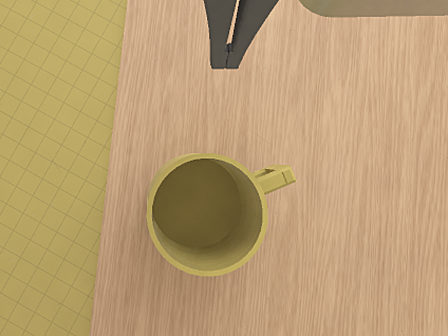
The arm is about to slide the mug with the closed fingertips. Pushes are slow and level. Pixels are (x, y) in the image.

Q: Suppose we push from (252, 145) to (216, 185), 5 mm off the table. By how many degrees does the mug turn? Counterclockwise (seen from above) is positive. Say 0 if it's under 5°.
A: 0
